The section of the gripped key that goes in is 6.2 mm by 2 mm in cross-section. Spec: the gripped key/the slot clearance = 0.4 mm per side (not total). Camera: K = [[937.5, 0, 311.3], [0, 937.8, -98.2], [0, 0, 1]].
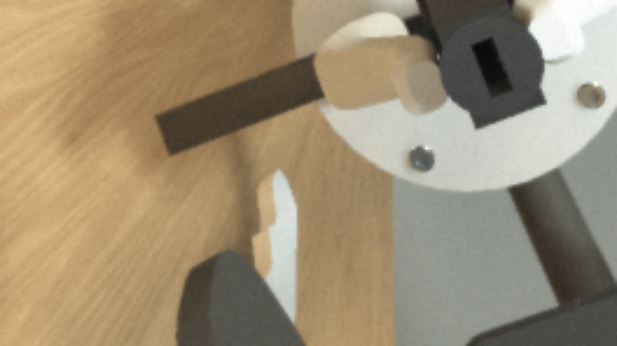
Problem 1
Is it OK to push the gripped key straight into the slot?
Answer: Not yet. Roll the gripped key 9° clockwise, as seen from its tail end. Shift the gripped key 26.8 mm right and 10.8 mm to the near side. Then push it straight in.
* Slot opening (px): [491, 67]
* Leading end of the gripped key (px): [276, 180]
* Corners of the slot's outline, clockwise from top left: [470, 45], [492, 36], [513, 89], [491, 98]
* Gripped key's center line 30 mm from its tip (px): [266, 331]
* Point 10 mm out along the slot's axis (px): [507, 99]
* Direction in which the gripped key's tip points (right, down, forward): [-0.01, -0.15, 0.99]
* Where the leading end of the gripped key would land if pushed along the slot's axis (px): [276, 179]
